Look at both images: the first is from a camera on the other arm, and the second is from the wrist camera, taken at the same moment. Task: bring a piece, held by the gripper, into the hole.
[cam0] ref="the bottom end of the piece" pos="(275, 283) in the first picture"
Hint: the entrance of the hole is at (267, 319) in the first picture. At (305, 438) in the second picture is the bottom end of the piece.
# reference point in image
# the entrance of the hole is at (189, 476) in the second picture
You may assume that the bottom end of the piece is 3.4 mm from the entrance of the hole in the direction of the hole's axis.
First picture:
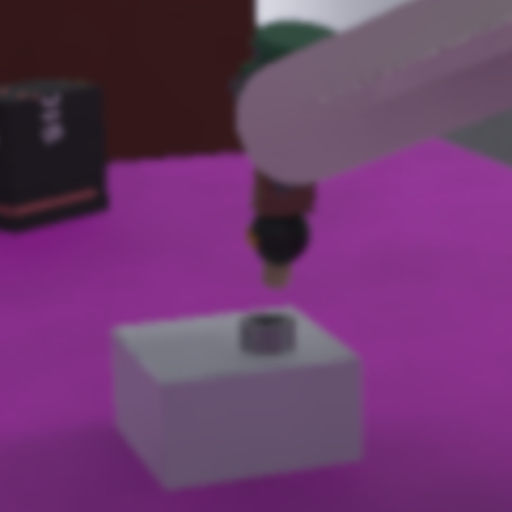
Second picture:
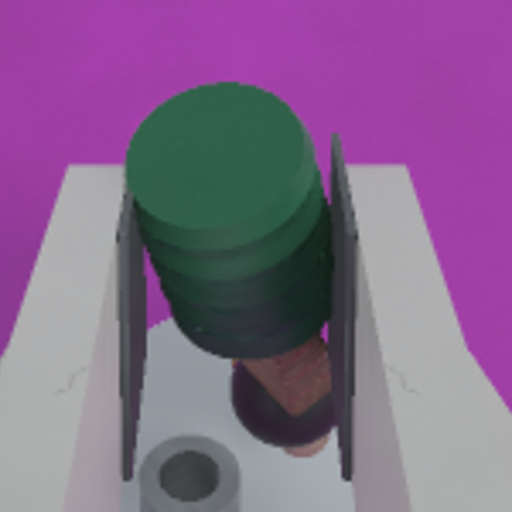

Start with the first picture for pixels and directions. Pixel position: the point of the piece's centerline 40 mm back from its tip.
(296, 63)
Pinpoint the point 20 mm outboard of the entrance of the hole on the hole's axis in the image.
(264, 202)
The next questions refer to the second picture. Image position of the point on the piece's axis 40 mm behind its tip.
(226, 191)
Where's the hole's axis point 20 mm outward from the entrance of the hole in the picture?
(185, 335)
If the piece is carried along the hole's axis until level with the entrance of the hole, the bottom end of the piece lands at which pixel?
(304, 460)
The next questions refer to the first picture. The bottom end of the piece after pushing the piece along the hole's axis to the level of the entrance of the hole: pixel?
(275, 302)
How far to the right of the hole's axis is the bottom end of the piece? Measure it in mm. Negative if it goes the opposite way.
1.5
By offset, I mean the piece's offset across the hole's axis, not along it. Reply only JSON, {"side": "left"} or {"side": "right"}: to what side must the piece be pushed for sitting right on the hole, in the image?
{"side": "left"}
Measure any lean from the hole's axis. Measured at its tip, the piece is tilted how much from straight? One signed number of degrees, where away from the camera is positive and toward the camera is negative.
+13°
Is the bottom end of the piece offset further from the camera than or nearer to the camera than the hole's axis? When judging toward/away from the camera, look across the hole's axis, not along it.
further
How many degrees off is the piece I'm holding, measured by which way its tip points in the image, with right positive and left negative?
-6°
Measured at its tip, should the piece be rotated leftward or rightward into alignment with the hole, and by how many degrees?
Rightward, 6°
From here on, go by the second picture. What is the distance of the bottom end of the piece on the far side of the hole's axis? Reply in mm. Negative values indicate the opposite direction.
1.9
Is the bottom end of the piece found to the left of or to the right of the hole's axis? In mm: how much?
right, 10.9 mm
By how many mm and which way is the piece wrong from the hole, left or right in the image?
10.9 mm right
